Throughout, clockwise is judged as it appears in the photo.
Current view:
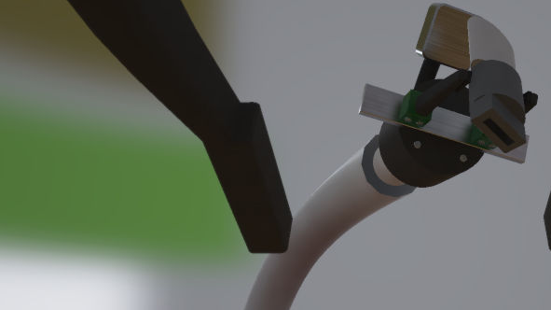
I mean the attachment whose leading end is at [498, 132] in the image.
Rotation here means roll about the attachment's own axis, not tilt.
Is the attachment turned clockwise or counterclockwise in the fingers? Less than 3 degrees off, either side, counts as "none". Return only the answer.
Clockwise

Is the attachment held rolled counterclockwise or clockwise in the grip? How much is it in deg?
Clockwise, 27 degrees
